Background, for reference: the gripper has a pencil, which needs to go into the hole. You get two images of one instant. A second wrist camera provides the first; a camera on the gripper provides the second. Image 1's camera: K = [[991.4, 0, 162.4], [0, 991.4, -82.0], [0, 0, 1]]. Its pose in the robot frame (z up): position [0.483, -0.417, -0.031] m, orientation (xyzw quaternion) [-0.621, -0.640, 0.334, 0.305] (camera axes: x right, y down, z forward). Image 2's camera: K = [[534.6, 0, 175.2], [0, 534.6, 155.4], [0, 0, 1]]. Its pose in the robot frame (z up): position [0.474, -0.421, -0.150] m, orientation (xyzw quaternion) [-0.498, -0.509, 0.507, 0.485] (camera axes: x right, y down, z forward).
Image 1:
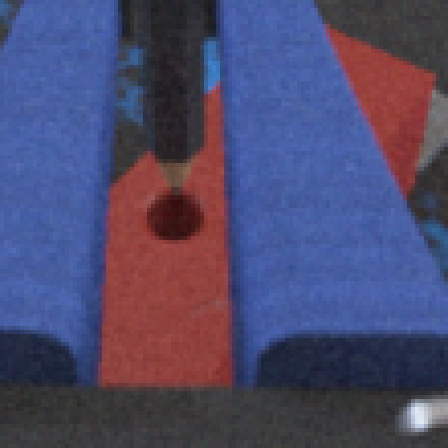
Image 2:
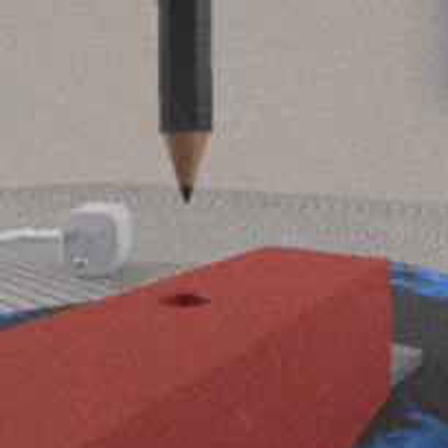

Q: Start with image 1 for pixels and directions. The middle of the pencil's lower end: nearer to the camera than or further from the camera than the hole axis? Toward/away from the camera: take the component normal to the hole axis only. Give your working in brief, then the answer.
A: Image 1: leading end at (176, 193), hole at (174, 213)
Image 2: leading end at (186, 202), hole at (183, 297)
Let g be the gap along the axis, d the offset away from image 1's camera, and s the offset to the right in image 1
s ≈ 0.3 mm
In image 1 it looks 3.1 mm out along the axis: 0.6 g + 0.8 d = 3.1
In image 2 it looks 16.0 mm out along the axis: 0.96 g + 0.27 d + 0.01 s = 16.0
Solving: g = 19.7 mm, d = -10.9 mm
Answer: Nearer
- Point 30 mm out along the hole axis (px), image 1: (171, 97)
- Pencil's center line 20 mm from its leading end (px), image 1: (173, 105)
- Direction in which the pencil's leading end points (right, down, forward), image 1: [0.02, 0.81, 0.59]
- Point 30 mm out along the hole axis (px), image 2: (182, 143)
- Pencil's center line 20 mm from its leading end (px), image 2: (185, 87)
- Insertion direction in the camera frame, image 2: [0.01, 1.00, 0.01]
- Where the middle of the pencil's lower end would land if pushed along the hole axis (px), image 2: (187, 315)
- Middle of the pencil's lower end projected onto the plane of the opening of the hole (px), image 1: (177, 267)
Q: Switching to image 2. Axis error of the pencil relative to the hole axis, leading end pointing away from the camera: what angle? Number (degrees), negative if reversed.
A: 0
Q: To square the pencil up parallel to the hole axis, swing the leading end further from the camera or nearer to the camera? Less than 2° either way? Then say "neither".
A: neither
